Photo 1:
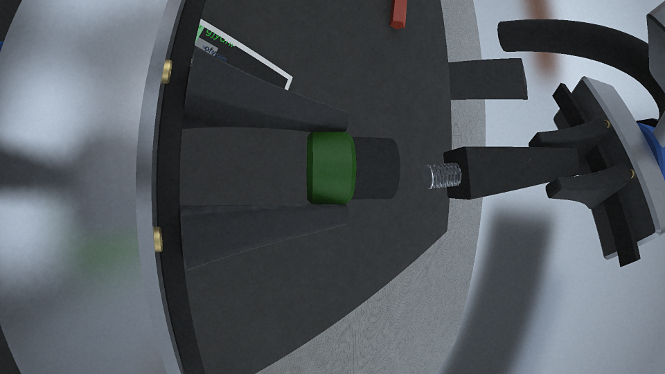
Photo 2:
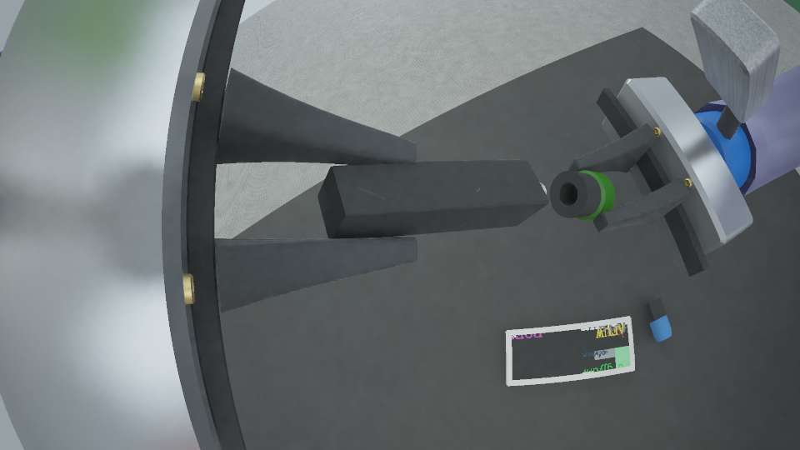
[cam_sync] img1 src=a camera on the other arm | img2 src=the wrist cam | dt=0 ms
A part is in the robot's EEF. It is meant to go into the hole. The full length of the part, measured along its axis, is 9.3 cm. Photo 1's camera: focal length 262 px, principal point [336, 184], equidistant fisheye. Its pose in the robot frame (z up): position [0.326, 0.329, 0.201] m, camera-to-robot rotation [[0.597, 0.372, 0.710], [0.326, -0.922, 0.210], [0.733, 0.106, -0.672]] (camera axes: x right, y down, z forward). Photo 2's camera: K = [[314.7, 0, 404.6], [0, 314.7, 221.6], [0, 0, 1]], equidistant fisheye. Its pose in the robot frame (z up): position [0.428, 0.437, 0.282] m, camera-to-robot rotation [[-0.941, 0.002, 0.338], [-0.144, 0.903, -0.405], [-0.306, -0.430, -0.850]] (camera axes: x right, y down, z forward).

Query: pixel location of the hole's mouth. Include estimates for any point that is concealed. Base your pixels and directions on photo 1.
[389, 168]
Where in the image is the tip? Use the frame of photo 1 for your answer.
[427, 177]
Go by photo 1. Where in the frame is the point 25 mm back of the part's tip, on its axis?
[478, 171]
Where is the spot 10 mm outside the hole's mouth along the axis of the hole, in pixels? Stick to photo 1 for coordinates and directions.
[414, 169]
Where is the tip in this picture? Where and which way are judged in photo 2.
[537, 192]
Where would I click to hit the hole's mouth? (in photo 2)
[567, 194]
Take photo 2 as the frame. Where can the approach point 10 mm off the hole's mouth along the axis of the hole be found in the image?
[555, 193]
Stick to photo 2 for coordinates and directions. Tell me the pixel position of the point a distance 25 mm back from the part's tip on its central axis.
[503, 194]
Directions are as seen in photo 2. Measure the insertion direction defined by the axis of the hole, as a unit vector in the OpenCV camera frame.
[0.89, -0.04, 0.46]
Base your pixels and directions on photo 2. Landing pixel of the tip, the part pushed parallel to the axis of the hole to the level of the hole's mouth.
[559, 193]
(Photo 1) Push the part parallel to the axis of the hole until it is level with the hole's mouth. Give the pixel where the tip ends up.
[386, 176]
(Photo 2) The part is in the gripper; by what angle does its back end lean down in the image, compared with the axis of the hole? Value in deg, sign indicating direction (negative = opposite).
2
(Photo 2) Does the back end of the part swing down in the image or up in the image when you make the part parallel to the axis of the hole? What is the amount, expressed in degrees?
2 degrees up
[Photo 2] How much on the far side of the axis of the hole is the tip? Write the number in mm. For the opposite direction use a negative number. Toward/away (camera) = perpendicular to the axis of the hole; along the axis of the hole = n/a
5
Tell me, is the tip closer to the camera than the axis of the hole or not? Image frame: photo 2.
No
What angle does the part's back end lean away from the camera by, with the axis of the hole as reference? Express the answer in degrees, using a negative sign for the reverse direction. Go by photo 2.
-7
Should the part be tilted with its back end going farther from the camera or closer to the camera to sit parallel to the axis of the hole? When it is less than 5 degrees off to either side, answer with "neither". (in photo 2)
Farther
